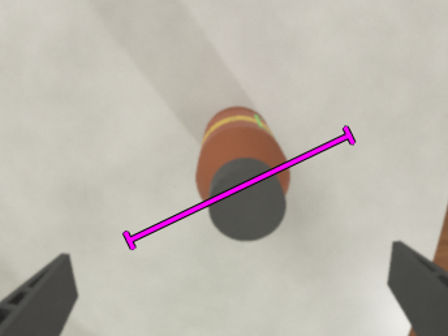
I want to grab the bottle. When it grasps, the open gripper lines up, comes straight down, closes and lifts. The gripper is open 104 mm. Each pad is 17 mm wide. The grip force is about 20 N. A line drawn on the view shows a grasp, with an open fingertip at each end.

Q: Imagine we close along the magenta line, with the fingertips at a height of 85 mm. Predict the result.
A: It's held firmly, and lifts cleanly.
